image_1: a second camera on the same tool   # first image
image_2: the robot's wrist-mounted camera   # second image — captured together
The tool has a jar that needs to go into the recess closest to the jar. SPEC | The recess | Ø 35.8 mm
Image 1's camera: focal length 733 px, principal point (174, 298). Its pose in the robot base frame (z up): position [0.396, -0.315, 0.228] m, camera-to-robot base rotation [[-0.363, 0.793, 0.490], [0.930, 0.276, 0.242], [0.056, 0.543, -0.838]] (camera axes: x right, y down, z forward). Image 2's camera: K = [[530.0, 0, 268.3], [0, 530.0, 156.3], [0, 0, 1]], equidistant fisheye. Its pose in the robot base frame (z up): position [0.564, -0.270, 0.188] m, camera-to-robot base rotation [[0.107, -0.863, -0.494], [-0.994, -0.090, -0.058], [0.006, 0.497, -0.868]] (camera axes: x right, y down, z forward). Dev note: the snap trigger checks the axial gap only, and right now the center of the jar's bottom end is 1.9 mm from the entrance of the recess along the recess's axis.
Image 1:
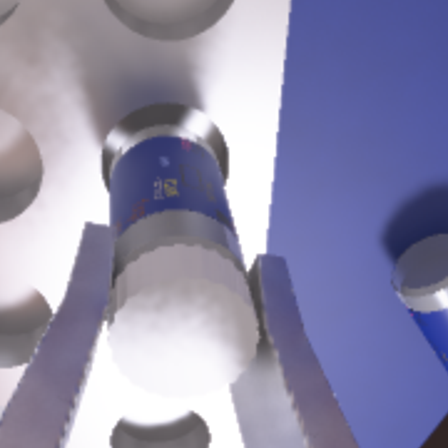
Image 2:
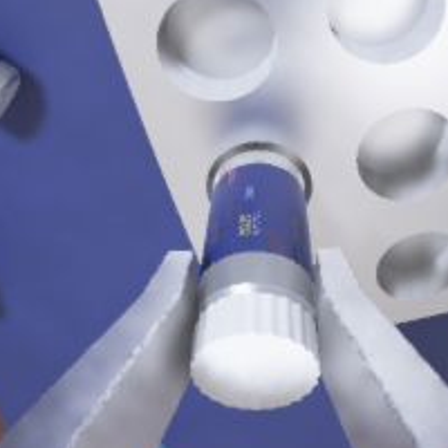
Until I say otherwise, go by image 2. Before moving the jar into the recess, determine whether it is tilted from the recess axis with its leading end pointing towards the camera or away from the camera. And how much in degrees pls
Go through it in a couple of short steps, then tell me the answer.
If it were straight, the jar would be seen about 33° from end-on
It's seen about 33° from end-on
Its rear end leans 33 - 33 = 0°
Final answer: 0°
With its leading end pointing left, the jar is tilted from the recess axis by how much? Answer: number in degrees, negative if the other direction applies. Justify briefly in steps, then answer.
Leading end at (258, 187)
50 mm back along its center line: (256, 293)
If it were straight, that would be at (257, 294)
The difference has a component of 0.6 px left
At about 3.94 px/mm, that's 0.6 / 3.94 = 0.2 mm
Its rear end leans asin(0.2 / 50) = 0° that way
Final answer: 0
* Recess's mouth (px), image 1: (165, 166)
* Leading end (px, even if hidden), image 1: (164, 175)
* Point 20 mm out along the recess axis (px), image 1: (169, 198)
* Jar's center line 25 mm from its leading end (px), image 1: (169, 217)
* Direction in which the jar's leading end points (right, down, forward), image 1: [-0.06, -0.55, 0.83]
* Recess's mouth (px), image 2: (259, 188)
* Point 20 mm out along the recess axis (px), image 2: (258, 224)
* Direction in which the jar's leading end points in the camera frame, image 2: [0.00, -0.49, 0.87]
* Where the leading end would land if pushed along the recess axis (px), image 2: (259, 184)
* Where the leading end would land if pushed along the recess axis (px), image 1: (164, 172)
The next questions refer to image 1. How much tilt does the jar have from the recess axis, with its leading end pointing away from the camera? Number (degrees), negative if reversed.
0
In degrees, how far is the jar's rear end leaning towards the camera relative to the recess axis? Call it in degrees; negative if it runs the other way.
0
